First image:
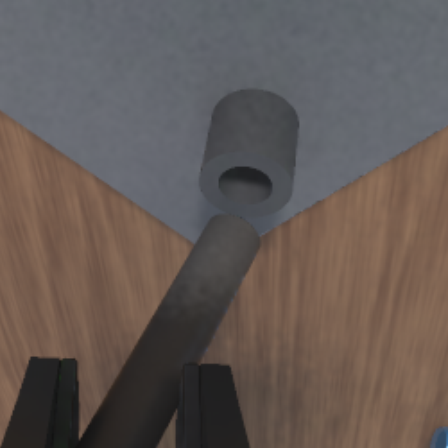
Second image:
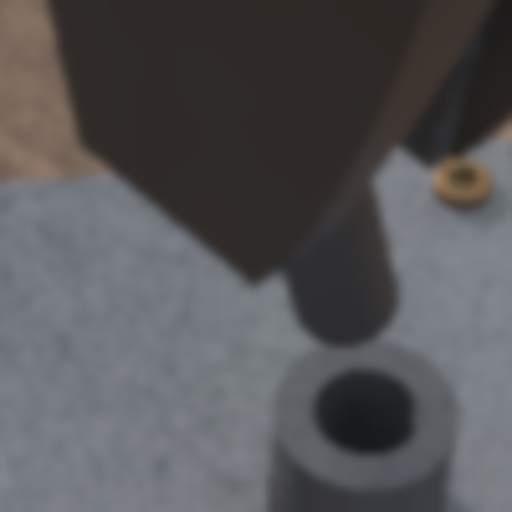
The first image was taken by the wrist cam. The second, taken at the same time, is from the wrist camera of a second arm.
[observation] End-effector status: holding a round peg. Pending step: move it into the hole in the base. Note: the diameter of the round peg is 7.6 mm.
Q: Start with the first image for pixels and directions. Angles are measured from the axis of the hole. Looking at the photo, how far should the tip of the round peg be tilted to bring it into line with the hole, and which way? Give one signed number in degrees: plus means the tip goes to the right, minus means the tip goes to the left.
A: -15.6°
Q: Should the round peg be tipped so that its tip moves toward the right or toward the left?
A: Its tip should move toward the left.
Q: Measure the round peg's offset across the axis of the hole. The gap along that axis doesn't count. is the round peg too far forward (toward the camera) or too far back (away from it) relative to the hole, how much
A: too far forward, 2.6 mm
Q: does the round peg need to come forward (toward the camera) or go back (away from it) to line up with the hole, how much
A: back, 2.6 mm
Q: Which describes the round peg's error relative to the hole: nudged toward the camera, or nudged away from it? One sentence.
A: It's nudged toward the camera.
